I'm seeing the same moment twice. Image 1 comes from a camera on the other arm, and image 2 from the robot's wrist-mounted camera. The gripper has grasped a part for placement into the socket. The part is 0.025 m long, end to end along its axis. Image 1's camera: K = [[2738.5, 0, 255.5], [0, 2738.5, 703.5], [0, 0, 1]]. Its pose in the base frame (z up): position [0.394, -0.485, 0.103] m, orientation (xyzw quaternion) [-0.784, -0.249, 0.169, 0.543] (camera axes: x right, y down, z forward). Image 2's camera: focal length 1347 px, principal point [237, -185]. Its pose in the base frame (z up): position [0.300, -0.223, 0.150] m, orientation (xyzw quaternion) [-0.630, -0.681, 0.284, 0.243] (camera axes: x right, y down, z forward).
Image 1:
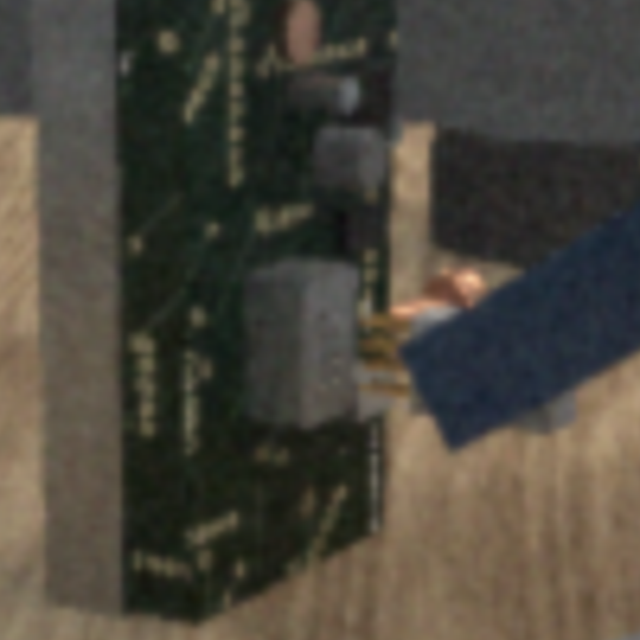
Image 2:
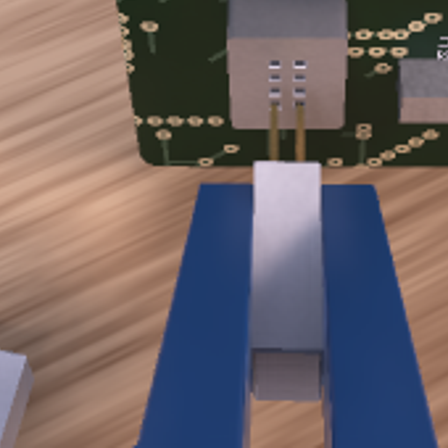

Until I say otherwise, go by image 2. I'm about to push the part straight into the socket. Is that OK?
Yes. It's lined up and straight, so push it straight in.

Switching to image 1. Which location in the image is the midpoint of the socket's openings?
[330, 346]

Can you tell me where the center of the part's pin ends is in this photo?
[367, 351]

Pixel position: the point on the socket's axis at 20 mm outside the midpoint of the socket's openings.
[487, 368]

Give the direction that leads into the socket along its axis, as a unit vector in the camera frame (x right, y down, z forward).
[-0.86, -0.19, 0.48]

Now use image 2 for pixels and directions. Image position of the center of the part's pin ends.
[287, 127]

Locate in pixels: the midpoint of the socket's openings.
[287, 85]

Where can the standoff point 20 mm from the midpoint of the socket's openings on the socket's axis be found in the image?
[289, 271]

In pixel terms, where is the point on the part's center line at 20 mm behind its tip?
[287, 323]

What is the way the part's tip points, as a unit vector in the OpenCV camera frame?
[0.02, -0.72, 0.69]

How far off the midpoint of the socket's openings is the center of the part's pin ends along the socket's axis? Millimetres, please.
4.9 mm

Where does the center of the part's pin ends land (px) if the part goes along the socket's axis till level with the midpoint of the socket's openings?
[286, 85]

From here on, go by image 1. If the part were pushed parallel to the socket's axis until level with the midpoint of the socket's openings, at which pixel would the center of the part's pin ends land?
[330, 346]
